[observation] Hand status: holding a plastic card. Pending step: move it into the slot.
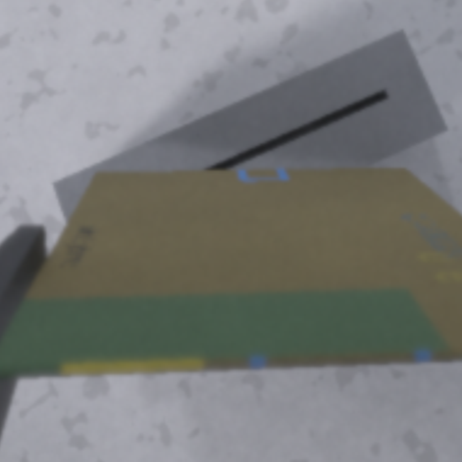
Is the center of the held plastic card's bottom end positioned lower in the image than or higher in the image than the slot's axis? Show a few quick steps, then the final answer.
Tip at (252, 172), slot at (248, 154)
Gap along the axis ≈ 4.9 mm
Pushed straight in, it lands at (255, 169)
Its miss has a component of 14.6 px down in the image
Scale that way ≈ 5.81 px/mm
Offset = 14.6 / 5.81 = 2.5 mm
Answer: lower
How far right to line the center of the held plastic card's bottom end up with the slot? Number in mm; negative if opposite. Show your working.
Tip at (252, 172), slot at (248, 154)
Gap along the axis ≈ 4.9 mm
Pushed straight in, it lands at (255, 169)
Its miss has a component of 6.9 px right
Scale that way ≈ 5.54 px/mm
Offset = 6.9 / 5.54 = 1.2 mm
Answer: -1.2
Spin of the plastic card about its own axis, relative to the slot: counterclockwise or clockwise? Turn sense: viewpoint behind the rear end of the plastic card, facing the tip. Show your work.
Across its tip, its midline runs from (103, 174) to (396, 169)
Matched to the slot, that would run from (114, 235) to (384, 111)
So it's rolled about 23° clockwise
Answer: clockwise
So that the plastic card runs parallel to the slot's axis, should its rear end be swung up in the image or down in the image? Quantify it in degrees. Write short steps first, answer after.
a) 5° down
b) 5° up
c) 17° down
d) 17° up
Tip at (252, 172)
50 mm back along its center line: (277, 248)
If it were straight, that would be at (219, 209)
The difference has a component of 39.7 px down in the image
At about 8.69 px/mm, that's 39.7 / 8.69 = 4.6 mm
Its rear end leans asin(4.6 / 50) = 5° that way, so its tip points up in the image
Answer: b
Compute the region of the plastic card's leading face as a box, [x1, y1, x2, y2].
[103, 167, 396, 177]
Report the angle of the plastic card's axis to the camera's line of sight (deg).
11
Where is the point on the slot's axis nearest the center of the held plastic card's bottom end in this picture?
(246, 157)
